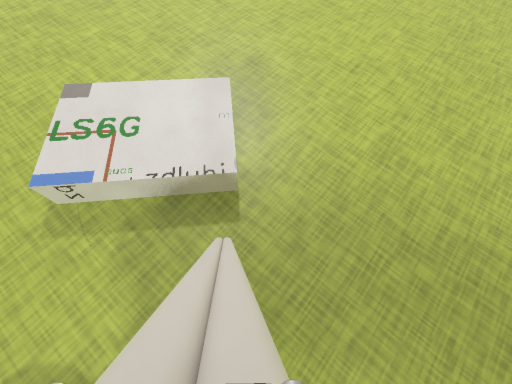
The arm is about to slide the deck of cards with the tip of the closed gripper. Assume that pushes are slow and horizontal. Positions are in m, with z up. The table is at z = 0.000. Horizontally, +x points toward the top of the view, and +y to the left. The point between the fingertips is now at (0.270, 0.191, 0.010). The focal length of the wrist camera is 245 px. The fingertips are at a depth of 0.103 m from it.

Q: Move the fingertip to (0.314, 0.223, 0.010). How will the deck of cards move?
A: It slides along with almost no turn.

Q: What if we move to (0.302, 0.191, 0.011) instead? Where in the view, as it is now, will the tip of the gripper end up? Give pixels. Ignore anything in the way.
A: (227, 182)

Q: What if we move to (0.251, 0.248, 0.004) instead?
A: (79, 299)
